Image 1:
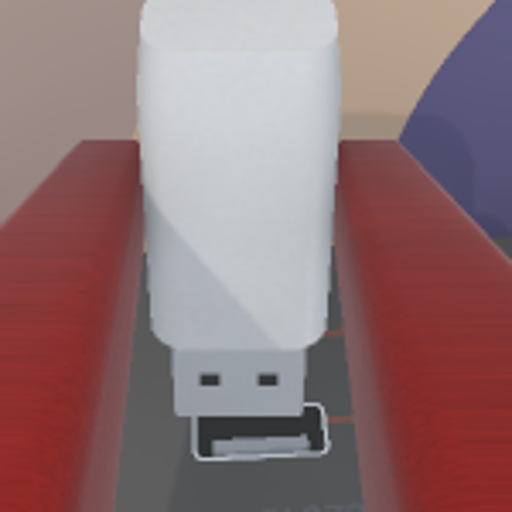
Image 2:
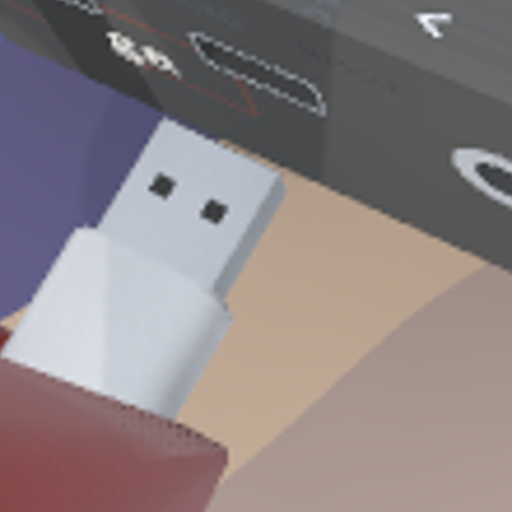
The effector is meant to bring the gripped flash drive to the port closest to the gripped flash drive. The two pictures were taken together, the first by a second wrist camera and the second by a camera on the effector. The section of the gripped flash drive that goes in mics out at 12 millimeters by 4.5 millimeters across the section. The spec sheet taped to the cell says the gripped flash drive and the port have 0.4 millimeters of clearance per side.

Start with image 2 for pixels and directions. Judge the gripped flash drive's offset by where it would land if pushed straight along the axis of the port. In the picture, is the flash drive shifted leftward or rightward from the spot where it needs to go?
It's shifted rightward.

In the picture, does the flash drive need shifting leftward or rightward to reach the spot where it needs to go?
It needs shifting leftward.

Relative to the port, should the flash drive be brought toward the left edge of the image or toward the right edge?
It should be brought toward the left edge.

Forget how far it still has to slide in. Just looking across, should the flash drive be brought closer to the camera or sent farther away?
farther away

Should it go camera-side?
No.
